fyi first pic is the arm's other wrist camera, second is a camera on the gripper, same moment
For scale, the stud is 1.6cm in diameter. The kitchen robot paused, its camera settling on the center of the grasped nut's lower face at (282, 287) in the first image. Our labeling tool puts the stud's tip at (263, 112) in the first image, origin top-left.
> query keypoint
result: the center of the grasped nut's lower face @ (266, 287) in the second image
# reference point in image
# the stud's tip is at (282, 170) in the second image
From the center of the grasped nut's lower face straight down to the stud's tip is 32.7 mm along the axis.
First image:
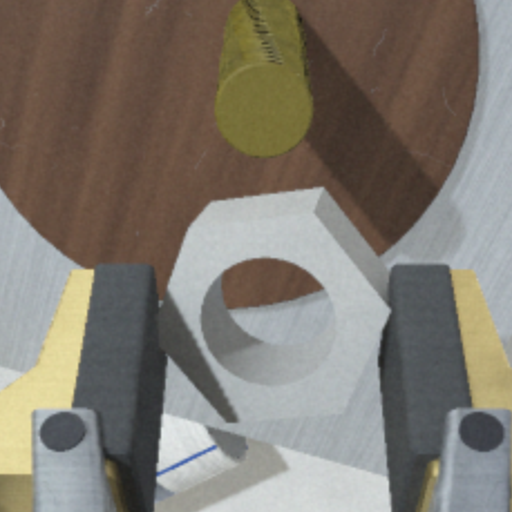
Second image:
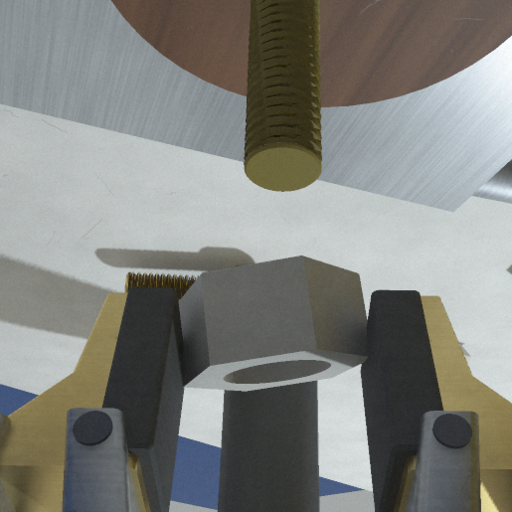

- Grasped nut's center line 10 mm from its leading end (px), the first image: (272, 313)
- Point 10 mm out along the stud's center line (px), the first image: (263, 133)
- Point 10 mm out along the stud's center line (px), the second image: (282, 213)
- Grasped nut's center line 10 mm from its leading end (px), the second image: (274, 349)
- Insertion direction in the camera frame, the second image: [0.01, -0.88, 0.48]
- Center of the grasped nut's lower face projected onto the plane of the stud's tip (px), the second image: (270, 126)
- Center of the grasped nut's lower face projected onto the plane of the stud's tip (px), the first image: (279, 192)
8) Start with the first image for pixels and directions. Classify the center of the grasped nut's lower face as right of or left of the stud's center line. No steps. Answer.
Right
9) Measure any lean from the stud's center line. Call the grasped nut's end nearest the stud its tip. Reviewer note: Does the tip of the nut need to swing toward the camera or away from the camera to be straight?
The tip needs to swing 10° toward the camera.
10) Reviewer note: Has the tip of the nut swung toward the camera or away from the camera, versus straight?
The tip has swung 10° away from the camera.
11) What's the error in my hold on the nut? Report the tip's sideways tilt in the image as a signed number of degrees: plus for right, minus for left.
8°
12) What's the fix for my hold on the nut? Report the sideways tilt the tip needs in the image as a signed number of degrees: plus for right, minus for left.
-8°
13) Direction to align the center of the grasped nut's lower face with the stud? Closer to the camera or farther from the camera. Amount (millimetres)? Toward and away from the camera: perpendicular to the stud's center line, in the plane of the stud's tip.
13 mm closer
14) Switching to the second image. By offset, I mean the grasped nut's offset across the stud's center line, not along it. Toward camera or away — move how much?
13 mm away from the camera.
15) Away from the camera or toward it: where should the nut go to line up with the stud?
Away from it
